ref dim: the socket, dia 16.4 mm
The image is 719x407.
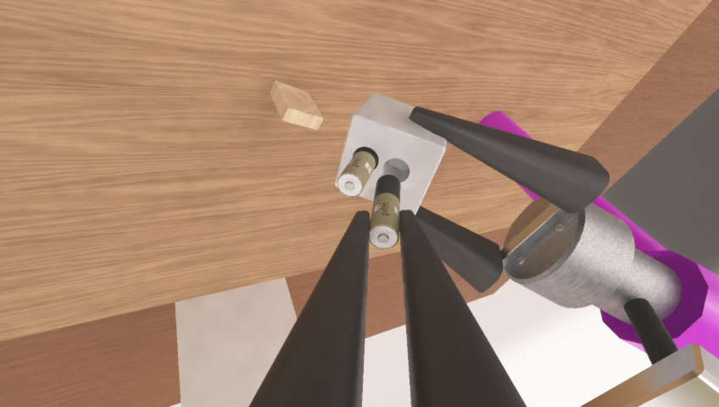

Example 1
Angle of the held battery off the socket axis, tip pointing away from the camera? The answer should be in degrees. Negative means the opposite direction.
3

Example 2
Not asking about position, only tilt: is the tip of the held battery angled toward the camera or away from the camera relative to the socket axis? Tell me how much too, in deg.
Away, 3°

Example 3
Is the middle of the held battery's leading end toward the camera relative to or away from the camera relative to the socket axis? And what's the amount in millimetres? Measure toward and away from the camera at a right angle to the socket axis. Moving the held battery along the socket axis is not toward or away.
Away, 7 mm

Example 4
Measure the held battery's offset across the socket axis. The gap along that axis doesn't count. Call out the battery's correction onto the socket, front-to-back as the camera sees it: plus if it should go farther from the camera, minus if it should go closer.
-7 mm

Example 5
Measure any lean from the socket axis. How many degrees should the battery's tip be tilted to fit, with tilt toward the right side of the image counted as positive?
8°

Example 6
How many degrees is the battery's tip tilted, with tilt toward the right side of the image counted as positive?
-8°
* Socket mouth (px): [396, 170]
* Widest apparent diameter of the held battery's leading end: 24 px
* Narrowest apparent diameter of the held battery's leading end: 21 px
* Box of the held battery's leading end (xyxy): [376, 174, 400, 195]
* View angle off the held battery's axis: 29°
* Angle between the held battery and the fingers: 4°
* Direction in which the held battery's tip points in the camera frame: [0.12, -0.53, 0.84]
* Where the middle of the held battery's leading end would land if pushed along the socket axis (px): [390, 179]
